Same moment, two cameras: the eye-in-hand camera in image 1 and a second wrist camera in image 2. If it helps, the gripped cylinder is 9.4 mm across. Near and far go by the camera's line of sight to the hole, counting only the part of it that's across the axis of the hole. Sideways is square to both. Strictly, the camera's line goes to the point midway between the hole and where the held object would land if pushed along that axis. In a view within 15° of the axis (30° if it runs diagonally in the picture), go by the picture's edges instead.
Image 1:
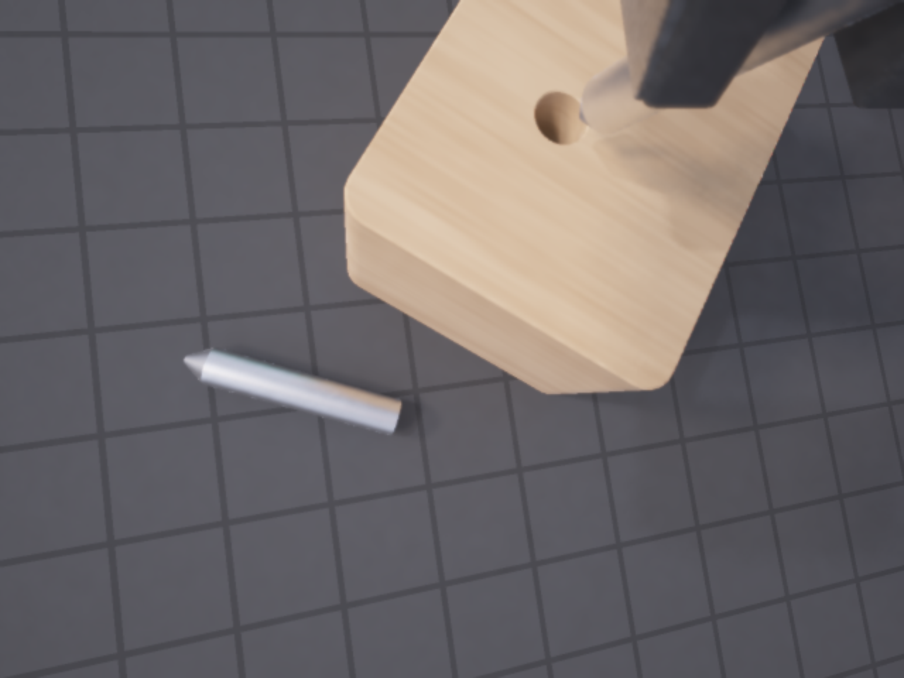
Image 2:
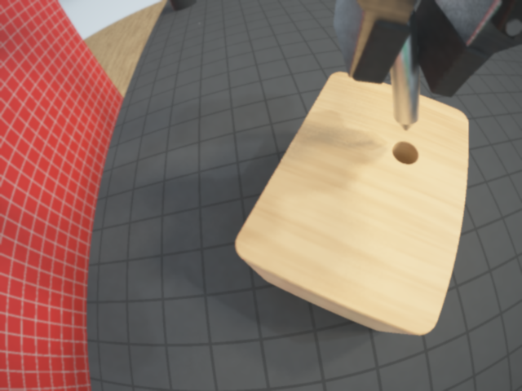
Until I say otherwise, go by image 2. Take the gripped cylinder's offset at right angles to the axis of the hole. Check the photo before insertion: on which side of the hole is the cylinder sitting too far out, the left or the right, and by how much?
The left, 3 mm
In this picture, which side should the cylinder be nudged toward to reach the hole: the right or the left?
It should be nudged toward the right.
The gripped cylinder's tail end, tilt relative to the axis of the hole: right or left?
Left
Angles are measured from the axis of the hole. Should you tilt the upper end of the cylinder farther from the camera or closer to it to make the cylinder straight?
closer
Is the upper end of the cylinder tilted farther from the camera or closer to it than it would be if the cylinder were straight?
farther
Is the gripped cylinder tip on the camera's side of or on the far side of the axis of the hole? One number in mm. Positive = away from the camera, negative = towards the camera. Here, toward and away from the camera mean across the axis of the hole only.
3
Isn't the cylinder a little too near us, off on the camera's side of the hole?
No
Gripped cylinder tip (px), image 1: (584, 116)
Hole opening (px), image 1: (561, 117)
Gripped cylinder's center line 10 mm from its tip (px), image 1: (623, 94)
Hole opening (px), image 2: (405, 152)
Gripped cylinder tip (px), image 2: (406, 128)
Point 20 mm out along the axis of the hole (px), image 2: (420, 115)
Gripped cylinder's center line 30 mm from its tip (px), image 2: (403, 52)
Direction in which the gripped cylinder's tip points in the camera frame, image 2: [0.36, 0.60, 0.72]
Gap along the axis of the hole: 8 mm
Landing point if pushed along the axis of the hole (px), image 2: (400, 142)
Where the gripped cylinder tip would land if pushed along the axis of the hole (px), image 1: (564, 140)
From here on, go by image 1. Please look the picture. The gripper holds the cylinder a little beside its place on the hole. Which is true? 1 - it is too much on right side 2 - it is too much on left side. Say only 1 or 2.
1
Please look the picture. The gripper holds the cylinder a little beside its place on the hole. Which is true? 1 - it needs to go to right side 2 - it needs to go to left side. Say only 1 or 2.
2
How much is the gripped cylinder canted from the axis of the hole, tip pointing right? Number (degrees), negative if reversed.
-15
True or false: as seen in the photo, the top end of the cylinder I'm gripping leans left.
False
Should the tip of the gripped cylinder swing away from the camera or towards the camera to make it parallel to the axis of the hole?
Towards
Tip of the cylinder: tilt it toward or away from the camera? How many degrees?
Toward, 3°
